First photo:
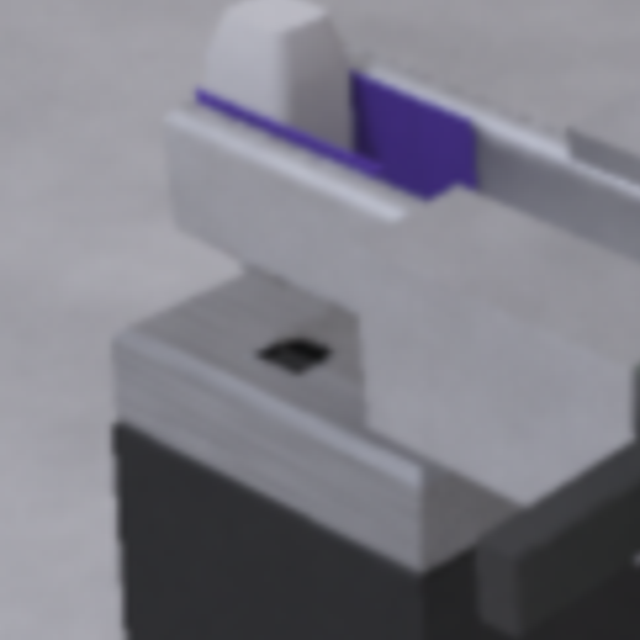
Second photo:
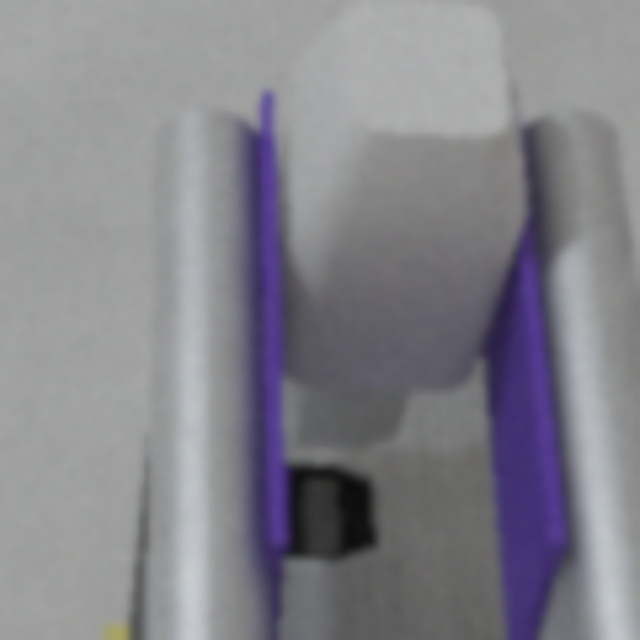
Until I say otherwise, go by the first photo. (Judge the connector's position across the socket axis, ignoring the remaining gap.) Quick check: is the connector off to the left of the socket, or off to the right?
It's off to the left.
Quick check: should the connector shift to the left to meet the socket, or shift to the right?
It should shift to the right.
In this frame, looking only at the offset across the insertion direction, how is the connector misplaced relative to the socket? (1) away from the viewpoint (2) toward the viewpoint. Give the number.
1
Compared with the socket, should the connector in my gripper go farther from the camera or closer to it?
It should go closer to the camera.
